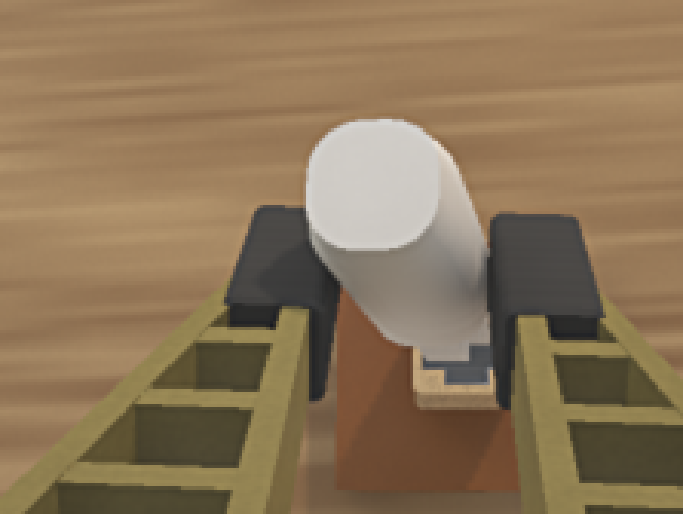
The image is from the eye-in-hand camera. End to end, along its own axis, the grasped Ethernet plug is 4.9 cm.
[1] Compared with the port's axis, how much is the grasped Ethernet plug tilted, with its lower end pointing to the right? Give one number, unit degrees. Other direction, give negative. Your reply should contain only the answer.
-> 9

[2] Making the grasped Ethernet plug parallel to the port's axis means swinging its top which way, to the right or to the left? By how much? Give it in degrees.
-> right, 9°

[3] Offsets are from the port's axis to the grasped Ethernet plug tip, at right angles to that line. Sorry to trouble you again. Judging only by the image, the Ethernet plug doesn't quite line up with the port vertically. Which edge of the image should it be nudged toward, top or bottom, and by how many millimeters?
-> Top, 0.8 mm

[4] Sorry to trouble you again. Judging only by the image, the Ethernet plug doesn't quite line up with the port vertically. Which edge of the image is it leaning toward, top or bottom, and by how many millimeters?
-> Bottom, 0.8 mm

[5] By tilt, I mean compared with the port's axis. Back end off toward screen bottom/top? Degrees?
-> Toward screen top, 5°

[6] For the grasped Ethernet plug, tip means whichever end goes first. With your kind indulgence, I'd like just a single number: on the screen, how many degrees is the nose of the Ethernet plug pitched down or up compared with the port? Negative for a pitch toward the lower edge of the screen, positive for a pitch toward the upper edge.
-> -5°

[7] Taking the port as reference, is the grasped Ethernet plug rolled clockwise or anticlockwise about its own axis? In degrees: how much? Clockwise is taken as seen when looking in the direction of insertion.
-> clockwise, 2°

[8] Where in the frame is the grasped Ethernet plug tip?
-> [449, 317]

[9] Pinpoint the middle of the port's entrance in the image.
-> [466, 341]

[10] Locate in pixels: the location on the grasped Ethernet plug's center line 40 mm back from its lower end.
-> [390, 214]

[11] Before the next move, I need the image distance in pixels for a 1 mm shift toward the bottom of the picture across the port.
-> 7.0

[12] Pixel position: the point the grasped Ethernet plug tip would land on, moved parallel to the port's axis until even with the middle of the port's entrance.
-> [445, 347]
